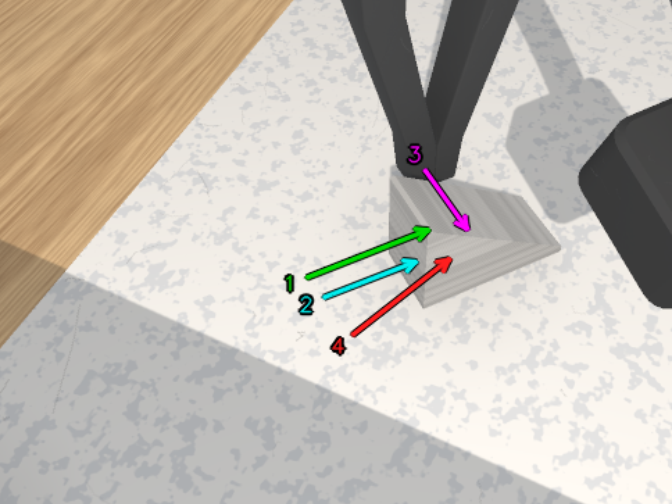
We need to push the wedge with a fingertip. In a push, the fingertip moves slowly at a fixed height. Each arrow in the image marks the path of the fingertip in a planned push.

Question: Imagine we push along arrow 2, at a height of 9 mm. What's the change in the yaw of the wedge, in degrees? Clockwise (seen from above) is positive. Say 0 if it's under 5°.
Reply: 0
